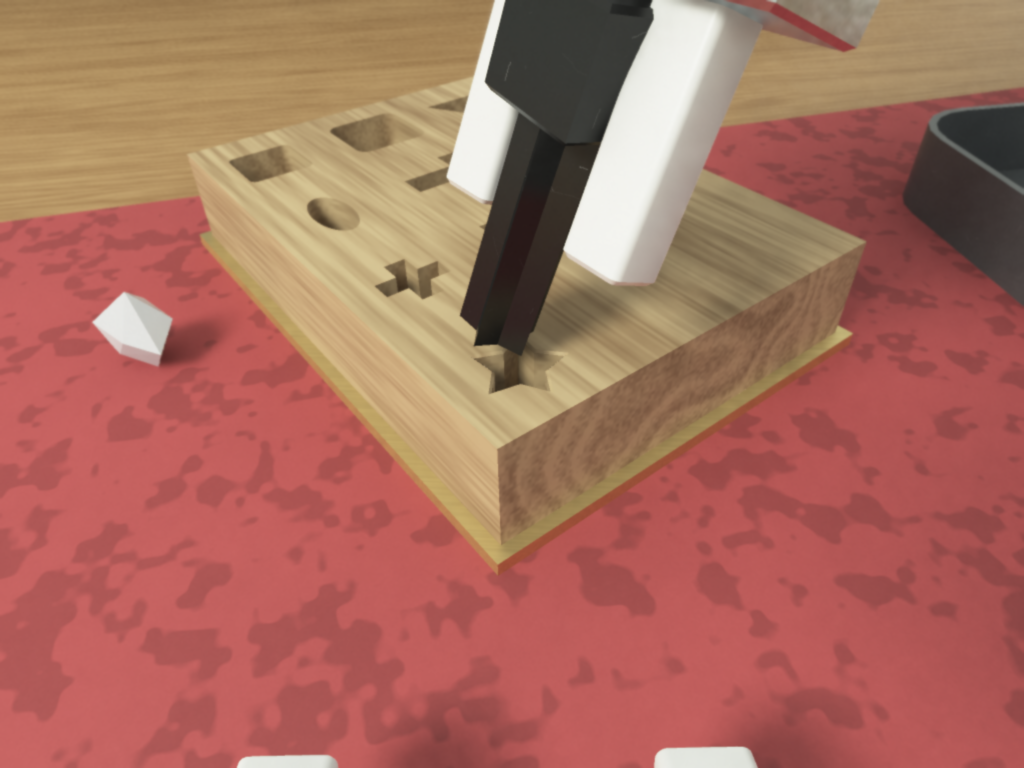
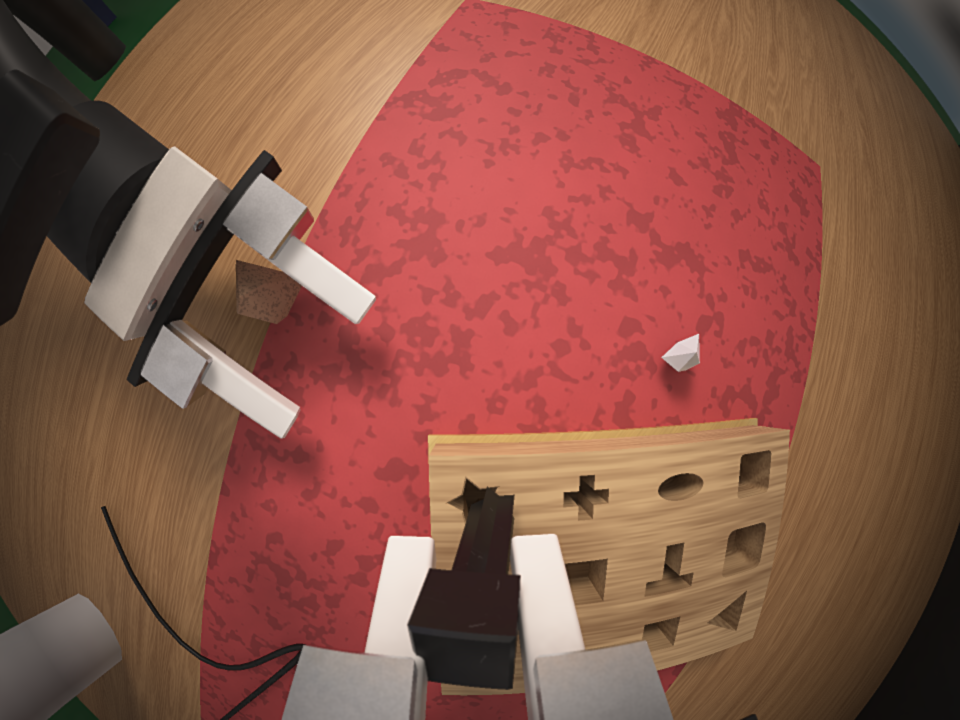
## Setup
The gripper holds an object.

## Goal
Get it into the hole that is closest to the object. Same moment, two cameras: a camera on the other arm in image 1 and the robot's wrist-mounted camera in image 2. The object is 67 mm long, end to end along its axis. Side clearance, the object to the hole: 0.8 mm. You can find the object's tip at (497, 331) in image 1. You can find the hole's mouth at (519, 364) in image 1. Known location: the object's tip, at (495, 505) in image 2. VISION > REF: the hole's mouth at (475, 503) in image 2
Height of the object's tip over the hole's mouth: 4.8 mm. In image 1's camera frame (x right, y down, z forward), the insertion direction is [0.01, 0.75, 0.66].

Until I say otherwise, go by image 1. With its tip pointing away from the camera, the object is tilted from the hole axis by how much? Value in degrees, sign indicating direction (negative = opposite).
-1

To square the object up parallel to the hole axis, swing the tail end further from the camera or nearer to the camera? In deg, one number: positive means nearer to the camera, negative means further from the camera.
1

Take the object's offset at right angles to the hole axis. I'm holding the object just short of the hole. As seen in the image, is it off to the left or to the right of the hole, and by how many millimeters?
To the left, 4 mm

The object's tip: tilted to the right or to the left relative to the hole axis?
Left

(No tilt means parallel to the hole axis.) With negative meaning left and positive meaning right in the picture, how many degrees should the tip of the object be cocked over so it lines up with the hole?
17°

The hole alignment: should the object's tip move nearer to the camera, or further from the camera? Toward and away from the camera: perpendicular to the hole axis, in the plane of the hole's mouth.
Nearer

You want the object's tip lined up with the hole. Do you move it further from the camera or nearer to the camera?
Nearer
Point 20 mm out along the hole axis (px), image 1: (518, 282)
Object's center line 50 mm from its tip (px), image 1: (577, 92)
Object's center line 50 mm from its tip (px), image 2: (473, 611)
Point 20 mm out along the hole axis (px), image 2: (476, 522)
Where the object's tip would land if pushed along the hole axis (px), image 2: (494, 501)
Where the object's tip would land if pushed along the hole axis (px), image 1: (497, 349)

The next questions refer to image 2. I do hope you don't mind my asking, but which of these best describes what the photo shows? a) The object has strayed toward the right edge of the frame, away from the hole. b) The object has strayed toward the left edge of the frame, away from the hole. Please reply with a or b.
a

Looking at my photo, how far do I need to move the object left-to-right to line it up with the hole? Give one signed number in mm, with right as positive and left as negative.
-7 mm
